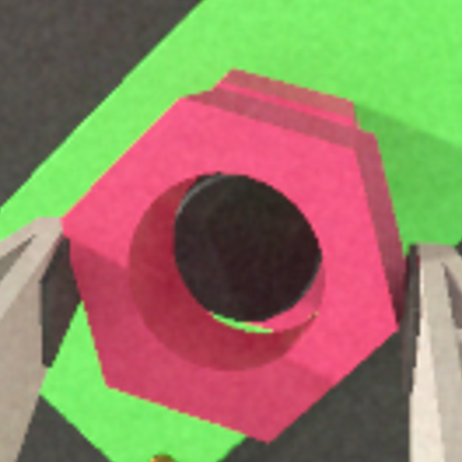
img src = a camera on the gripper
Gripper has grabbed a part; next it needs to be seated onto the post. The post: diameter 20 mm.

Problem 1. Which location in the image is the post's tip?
[244, 248]

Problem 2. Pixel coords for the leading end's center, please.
[259, 244]

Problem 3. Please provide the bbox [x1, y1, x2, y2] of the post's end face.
[171, 176, 317, 318]

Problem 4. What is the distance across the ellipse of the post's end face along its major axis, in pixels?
147

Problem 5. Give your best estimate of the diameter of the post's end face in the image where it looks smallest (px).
141

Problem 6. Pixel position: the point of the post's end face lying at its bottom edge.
[245, 318]

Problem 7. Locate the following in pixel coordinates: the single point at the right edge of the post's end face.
[317, 248]

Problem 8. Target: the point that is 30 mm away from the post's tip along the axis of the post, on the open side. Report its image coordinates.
[219, 322]

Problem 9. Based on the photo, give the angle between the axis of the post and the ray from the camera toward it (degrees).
15

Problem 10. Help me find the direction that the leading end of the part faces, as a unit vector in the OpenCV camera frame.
[0.18, -0.16, 0.97]

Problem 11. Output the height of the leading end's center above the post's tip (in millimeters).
9.8

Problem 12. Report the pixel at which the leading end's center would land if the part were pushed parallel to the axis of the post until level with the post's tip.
[265, 224]

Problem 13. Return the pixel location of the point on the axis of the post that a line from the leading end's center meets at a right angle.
[237, 269]

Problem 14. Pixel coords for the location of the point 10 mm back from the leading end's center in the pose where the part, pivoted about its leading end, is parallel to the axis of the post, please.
[253, 267]

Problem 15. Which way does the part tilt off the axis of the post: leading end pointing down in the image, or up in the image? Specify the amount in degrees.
4° down

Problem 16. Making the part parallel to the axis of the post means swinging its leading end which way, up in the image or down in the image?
Up

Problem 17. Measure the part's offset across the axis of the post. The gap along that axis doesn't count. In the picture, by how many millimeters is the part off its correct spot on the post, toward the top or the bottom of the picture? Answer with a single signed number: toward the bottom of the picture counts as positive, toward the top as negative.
-3.1 mm

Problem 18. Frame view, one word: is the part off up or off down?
up

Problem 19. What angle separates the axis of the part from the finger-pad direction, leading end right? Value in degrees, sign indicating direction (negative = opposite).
8

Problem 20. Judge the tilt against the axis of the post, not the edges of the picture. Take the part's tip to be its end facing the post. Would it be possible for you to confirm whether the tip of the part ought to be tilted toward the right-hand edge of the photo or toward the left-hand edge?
It ought to be tilted toward the left-hand edge.

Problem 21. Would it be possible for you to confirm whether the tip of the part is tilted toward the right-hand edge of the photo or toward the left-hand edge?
It is tilted toward the right-hand edge.
